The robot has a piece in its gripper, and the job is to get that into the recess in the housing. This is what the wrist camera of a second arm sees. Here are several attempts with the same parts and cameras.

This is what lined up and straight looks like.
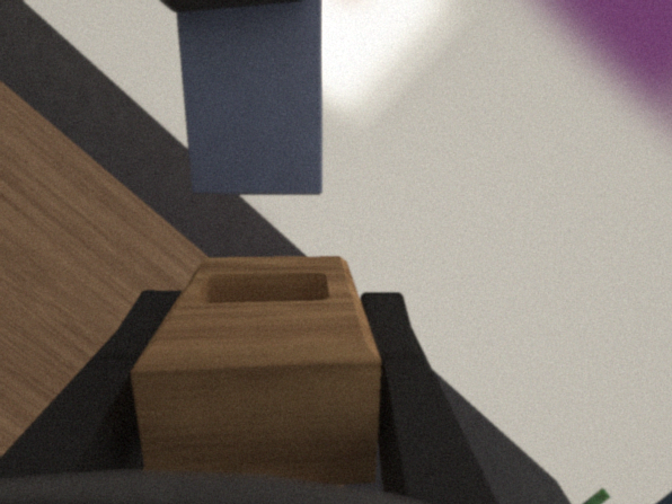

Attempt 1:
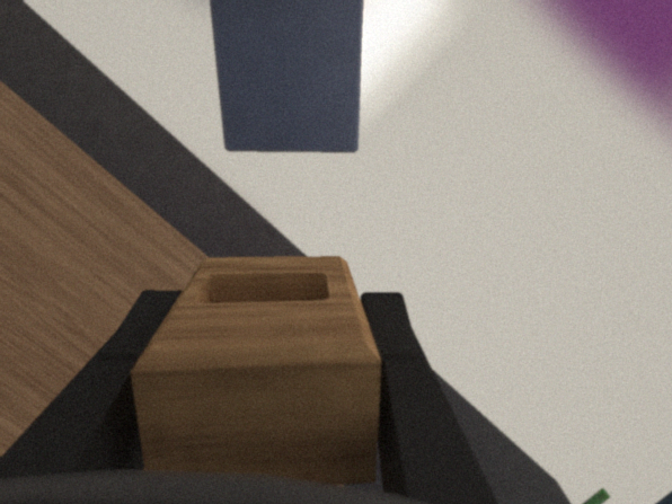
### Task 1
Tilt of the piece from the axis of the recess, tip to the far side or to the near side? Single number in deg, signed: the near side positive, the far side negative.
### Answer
-11
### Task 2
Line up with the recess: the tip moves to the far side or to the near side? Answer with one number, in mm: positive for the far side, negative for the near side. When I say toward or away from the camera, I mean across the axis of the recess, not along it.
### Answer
1.2
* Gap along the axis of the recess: 22.8 mm

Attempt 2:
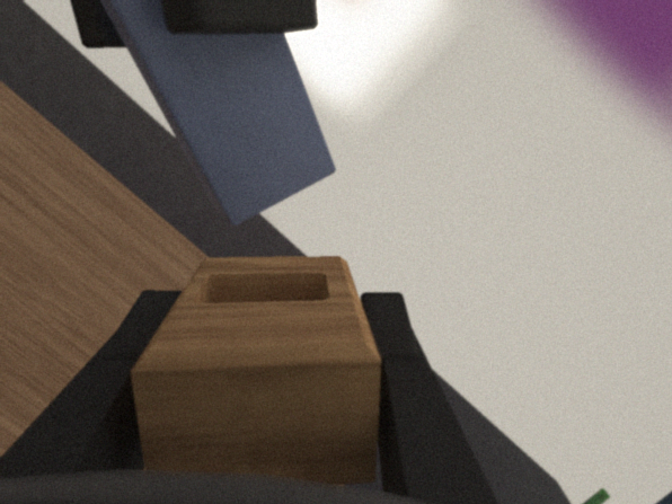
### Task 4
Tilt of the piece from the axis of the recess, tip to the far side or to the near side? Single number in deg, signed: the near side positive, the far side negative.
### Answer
-10
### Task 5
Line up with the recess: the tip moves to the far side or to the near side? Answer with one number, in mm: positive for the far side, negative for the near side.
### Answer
-2.7
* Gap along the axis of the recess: 14.9 mm

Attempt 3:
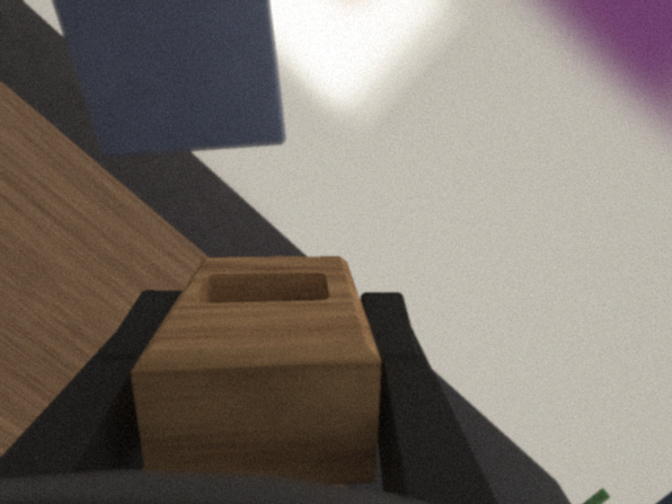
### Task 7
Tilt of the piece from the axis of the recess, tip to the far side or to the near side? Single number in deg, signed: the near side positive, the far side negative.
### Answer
-13
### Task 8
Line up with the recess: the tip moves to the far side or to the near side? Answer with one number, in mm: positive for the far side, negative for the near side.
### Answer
16.3
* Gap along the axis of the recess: 24.2 mm

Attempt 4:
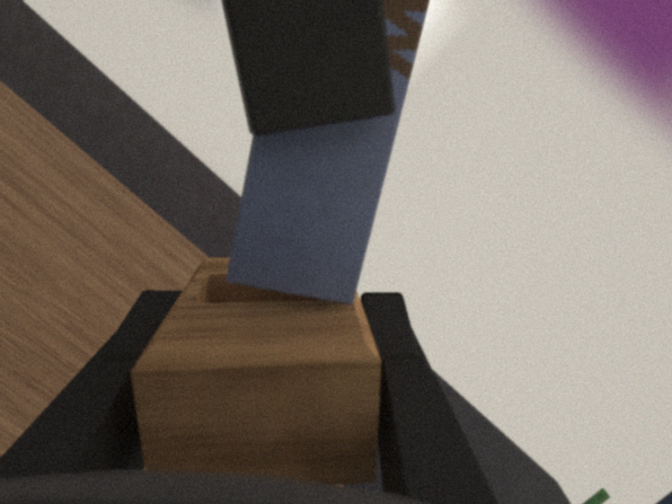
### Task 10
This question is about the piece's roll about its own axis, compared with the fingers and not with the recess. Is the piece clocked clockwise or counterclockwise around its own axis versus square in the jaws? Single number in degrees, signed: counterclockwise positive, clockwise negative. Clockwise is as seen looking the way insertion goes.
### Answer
0
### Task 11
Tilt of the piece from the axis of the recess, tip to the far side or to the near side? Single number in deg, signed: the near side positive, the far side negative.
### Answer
3
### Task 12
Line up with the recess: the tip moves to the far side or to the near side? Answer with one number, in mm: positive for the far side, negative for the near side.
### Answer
5.6
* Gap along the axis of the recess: 2.4 mm

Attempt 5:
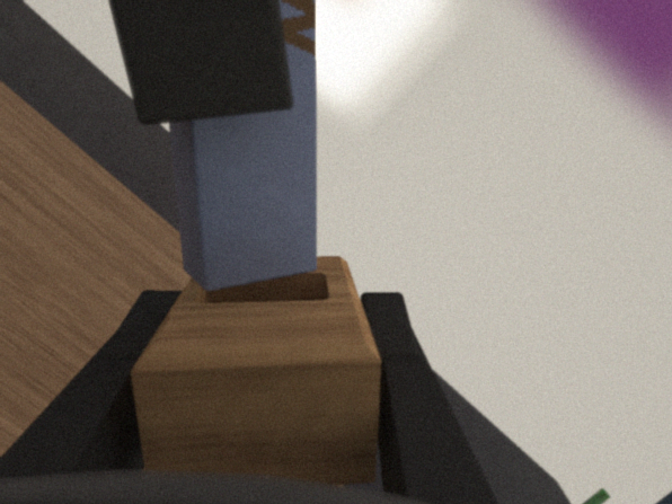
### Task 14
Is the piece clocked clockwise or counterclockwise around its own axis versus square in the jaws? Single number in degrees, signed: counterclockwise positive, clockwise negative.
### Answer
28
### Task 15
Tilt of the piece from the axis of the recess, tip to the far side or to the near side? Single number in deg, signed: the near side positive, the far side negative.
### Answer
-1
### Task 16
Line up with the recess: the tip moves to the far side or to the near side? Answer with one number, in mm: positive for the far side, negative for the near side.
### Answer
0.3
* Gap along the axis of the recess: 2.8 mm

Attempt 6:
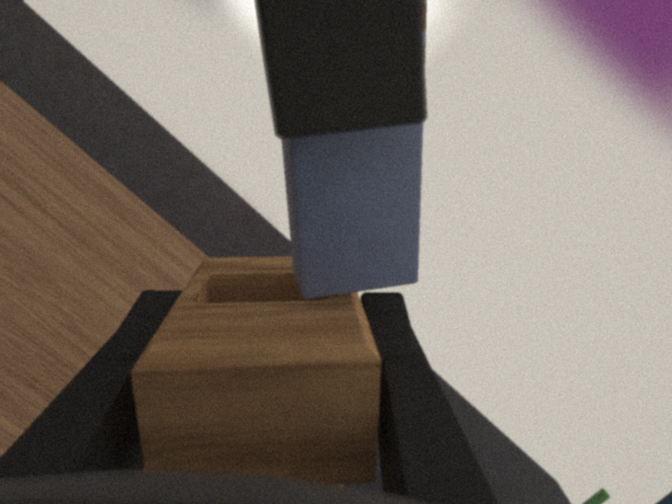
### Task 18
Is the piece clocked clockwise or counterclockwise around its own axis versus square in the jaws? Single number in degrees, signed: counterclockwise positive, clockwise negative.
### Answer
8
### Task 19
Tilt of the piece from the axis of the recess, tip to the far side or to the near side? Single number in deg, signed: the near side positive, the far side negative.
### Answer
-6
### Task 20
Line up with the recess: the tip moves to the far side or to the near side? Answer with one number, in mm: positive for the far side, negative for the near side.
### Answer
1.7
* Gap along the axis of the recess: 2.0 mm
